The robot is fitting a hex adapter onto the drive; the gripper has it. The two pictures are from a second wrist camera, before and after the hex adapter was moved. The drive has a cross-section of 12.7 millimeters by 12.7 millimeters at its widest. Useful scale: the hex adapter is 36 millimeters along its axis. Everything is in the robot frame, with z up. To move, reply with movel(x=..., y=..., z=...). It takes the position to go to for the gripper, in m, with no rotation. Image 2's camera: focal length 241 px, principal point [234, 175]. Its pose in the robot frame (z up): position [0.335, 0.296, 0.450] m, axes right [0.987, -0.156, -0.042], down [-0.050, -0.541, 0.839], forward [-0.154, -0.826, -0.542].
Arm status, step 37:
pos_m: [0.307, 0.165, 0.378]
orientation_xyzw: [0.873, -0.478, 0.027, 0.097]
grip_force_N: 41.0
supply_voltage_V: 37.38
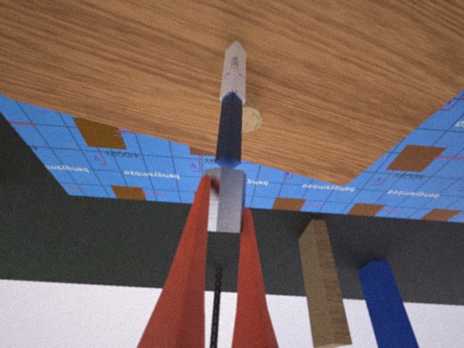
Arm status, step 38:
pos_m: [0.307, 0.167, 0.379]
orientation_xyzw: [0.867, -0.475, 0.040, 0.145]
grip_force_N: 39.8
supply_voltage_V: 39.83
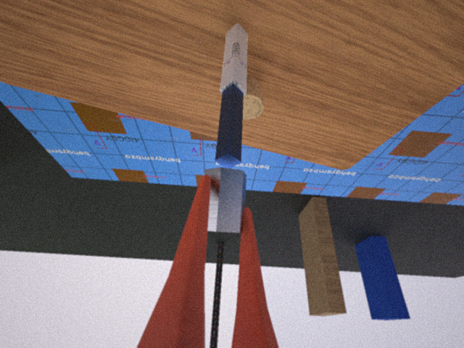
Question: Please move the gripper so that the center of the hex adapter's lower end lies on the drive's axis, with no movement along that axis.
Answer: movel(x=0.307, y=0.165, z=0.379)
